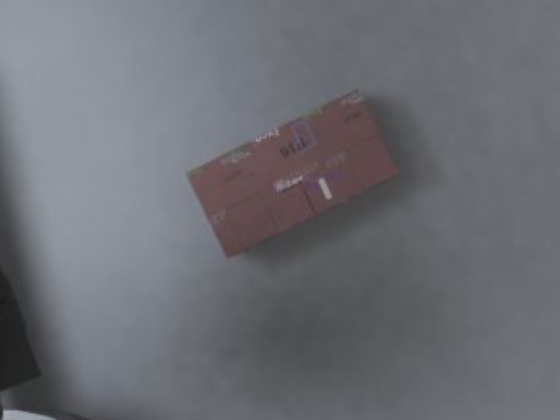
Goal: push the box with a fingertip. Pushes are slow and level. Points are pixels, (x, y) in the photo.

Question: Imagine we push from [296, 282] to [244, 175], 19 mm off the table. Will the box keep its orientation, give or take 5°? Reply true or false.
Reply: false
